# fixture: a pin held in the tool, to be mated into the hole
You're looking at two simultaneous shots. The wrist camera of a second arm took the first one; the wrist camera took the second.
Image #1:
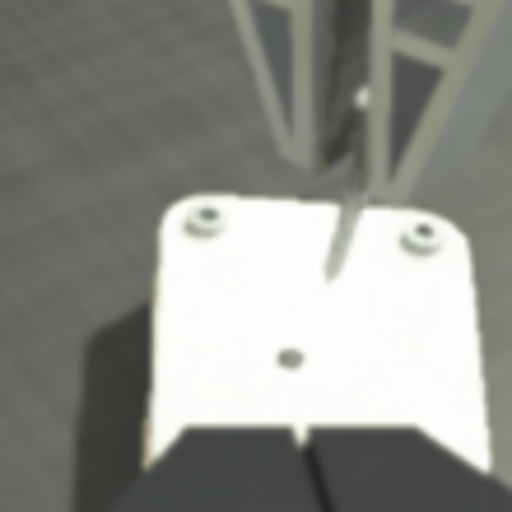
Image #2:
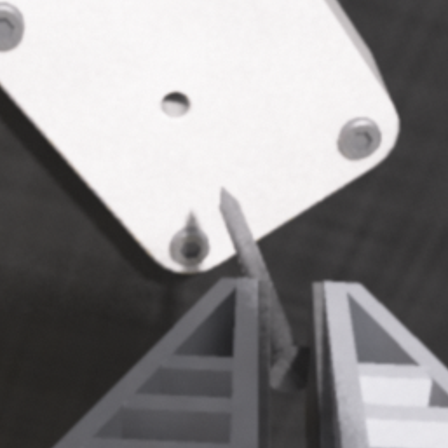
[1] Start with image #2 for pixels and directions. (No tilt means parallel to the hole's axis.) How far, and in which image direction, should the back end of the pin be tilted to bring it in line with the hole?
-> 7° to the left
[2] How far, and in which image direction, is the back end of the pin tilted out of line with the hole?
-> 7° to the right
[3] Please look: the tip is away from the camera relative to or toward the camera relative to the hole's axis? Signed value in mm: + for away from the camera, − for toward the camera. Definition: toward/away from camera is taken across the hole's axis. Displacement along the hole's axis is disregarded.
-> +3
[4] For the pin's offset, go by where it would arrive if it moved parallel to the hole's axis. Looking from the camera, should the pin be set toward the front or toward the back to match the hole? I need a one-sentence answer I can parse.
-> It should be set toward the front.
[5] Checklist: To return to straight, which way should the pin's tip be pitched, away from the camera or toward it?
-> The tip should be pitched 7° away from the camera.
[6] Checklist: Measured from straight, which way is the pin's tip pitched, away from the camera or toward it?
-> The tip is pitched 7° toward the camera.
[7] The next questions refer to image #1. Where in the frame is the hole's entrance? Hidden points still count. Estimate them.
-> (289, 357)
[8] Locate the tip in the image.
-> (327, 287)
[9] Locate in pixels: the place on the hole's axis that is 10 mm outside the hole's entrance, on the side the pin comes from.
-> (299, 298)
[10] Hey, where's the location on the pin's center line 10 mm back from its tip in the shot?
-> (343, 234)
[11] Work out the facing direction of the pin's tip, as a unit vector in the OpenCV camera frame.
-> [-0.05, 0.62, 0.79]
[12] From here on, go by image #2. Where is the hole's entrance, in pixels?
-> (175, 106)
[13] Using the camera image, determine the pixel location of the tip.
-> (221, 187)
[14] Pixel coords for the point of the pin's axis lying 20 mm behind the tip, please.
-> (265, 298)
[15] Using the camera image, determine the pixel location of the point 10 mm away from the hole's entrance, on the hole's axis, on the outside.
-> (181, 145)
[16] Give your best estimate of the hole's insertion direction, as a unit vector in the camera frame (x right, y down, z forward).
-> [-0.07, -0.65, 0.76]
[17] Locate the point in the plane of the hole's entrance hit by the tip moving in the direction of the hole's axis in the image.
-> (209, 121)
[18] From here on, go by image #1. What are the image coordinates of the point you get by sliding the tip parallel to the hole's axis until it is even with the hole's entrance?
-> (309, 386)
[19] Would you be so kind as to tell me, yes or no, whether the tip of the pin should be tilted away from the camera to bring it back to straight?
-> No
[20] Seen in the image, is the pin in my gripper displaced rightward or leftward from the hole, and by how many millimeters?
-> Rightward, 3 mm
